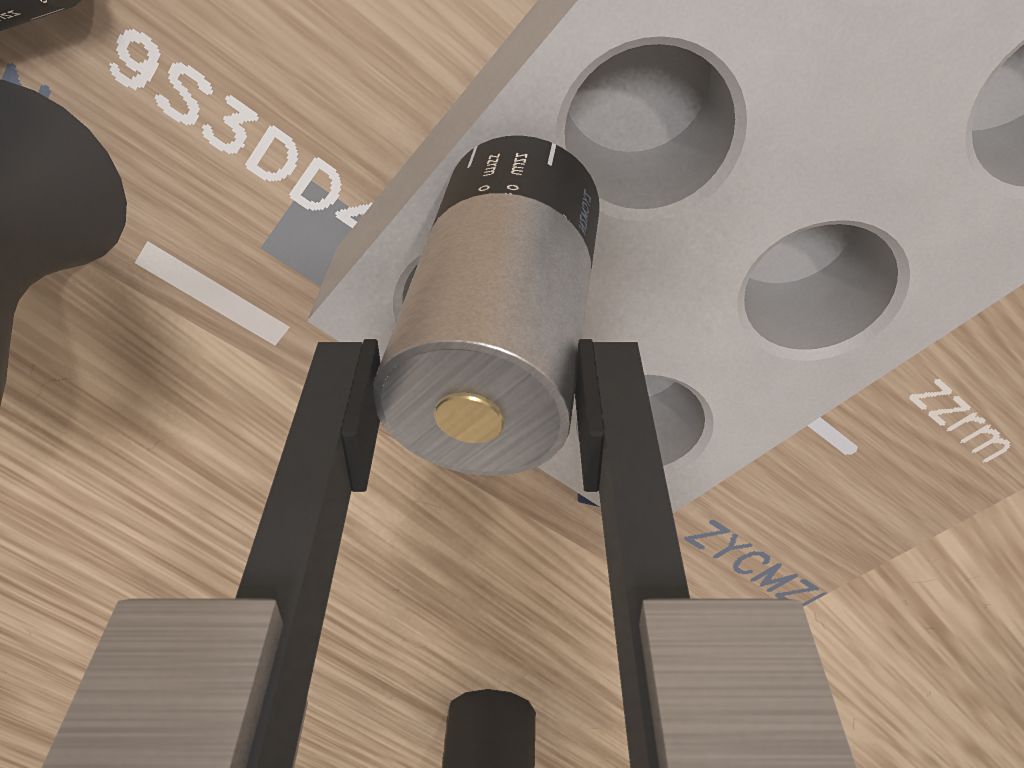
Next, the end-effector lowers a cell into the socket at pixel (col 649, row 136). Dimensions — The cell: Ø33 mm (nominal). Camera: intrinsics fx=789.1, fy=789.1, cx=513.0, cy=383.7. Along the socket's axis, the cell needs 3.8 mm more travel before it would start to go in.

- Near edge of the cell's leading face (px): (511, 134)
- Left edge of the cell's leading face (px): (449, 207)
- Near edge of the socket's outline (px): (647, 48)
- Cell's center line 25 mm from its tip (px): (504, 277)
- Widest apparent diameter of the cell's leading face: 153 px
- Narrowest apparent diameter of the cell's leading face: 128 px
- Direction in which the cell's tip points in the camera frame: [0.15, -0.72, 0.68]
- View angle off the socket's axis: 23.3 degrees
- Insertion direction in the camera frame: [0.03, -0.64, 0.77]
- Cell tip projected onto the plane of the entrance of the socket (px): (523, 196)
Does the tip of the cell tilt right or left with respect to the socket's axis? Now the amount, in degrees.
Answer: 7.8 degrees right
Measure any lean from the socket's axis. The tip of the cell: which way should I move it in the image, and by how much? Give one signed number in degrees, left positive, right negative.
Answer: 7.8°
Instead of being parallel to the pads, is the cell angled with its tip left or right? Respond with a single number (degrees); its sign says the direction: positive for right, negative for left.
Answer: 8.7
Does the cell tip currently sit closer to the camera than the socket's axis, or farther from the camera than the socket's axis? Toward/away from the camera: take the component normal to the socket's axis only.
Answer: Farther
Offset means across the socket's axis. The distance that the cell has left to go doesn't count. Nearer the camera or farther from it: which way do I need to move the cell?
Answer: Nearer the camera.
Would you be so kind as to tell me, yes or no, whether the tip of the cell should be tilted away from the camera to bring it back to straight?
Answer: Yes
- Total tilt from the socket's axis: 9.9 degrees
